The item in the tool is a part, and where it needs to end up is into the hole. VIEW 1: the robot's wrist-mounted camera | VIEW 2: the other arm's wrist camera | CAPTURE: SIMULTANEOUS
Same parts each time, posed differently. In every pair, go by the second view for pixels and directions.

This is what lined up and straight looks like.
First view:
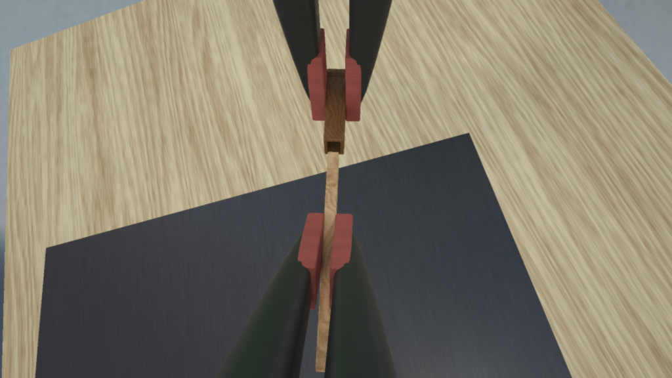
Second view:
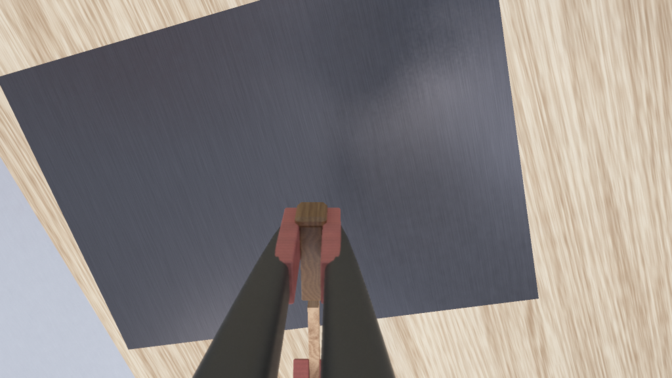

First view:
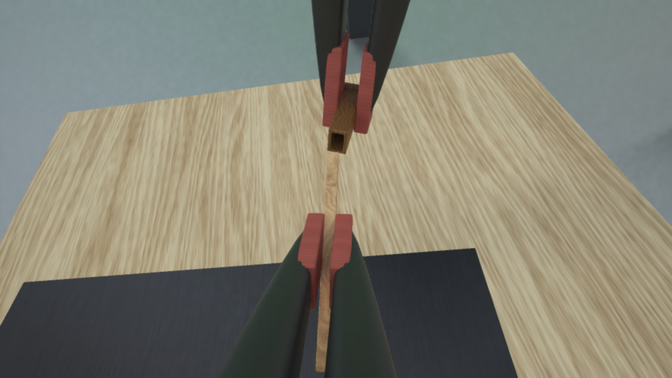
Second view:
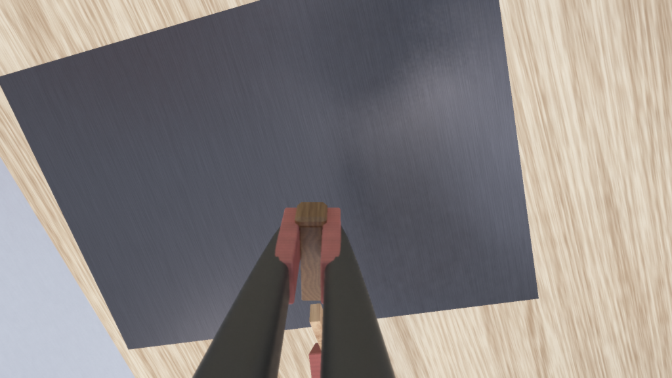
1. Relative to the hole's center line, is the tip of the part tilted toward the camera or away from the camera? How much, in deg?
Toward, 19.3 degrees
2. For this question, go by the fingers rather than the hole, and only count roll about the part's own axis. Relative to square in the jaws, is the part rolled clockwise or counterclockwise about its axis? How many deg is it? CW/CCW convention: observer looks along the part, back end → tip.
0.0 degrees
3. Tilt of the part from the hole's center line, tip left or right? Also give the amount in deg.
Left, 11.6 degrees
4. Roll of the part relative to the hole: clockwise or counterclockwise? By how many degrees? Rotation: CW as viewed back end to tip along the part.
Counterclockwise, 2.6 degrees
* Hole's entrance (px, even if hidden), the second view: (313,291)
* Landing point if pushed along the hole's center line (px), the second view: (314,291)
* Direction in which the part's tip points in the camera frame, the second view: [-0.18, -0.72, -0.66]

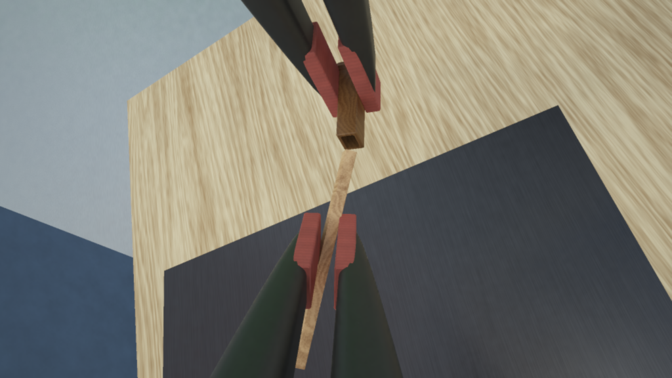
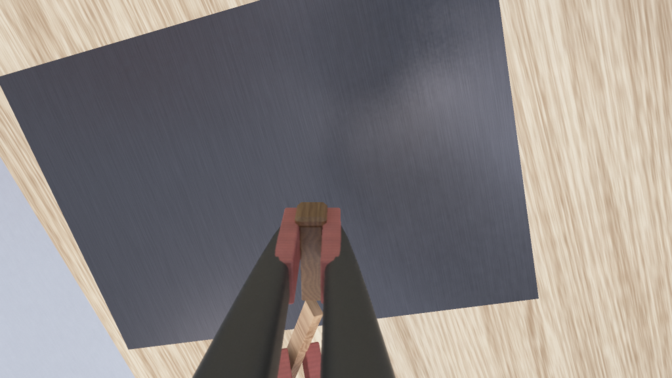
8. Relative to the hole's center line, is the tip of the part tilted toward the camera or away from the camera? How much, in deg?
Toward, 15.5 degrees
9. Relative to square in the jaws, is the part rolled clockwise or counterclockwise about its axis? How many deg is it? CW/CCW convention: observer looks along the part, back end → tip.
Clockwise, 11.9 degrees
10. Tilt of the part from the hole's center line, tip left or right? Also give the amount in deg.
Right, 15.6 degrees
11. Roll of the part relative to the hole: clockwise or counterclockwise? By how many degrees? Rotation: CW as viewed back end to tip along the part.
Clockwise, 30.3 degrees
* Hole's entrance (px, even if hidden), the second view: (313,291)
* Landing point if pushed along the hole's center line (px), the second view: (314,294)
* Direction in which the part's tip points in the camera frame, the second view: [0.28, -0.76, -0.58]
